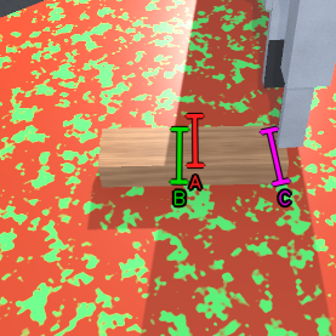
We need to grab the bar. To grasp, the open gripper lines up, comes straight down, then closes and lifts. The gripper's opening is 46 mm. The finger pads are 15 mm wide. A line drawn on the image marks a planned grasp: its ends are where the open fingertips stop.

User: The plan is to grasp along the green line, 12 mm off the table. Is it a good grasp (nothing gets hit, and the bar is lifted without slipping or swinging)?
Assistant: Yes.
